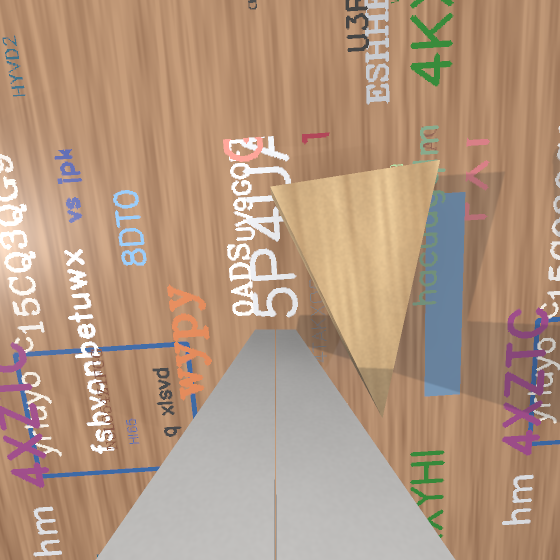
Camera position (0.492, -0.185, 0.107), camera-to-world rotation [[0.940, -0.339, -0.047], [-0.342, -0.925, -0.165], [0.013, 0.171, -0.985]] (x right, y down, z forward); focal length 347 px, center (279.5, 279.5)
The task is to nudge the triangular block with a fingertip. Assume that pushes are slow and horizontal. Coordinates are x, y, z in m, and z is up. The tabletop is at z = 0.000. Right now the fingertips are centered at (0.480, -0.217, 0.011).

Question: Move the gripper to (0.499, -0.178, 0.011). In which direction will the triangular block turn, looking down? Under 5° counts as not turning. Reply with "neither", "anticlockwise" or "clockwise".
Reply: clockwise
